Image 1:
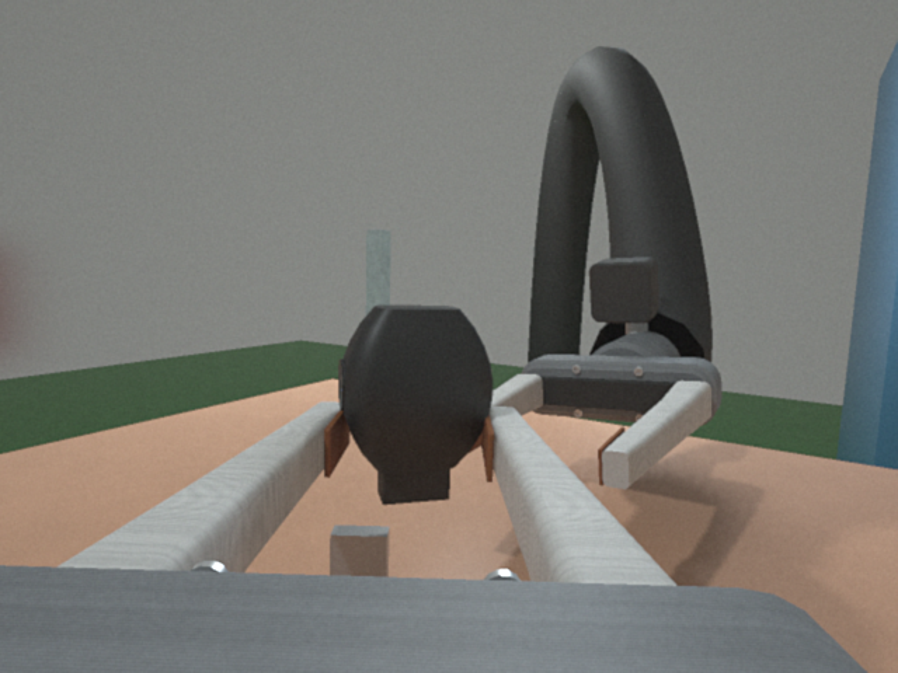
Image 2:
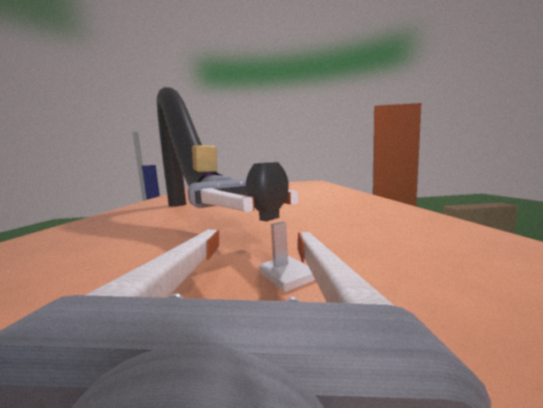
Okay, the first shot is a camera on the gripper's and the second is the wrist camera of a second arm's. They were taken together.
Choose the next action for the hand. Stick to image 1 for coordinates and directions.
Turn the held attachment 16 deg clockwise, as seen from its upper end. Move the held attachment 15.5 mm left and 5.3 mm to the near side. Then push it straight on.

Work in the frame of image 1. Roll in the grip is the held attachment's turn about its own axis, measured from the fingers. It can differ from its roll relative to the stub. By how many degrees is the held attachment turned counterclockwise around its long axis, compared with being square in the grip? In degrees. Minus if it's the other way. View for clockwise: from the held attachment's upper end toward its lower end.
16
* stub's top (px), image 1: (360, 530)
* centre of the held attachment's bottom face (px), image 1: (413, 495)
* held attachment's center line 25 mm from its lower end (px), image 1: (414, 415)
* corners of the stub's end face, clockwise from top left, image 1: (334, 524), (389, 526), (386, 536), (330, 535)
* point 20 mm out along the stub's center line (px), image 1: (360, 464)
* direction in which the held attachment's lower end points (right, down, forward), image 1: [-0.03, 0.99, 0.12]
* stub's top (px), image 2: (278, 223)
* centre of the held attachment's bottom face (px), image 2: (269, 219)
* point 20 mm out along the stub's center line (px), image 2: (277, 205)
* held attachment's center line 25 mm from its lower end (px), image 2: (268, 195)
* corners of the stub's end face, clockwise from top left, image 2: (270, 223), (283, 221), (286, 222), (273, 225)
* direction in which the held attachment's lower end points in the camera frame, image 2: [0.06, 0.98, 0.17]
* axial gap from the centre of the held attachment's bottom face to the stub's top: 8.2 mm
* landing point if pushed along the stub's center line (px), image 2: (270, 226)
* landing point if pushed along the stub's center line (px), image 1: (412, 521)
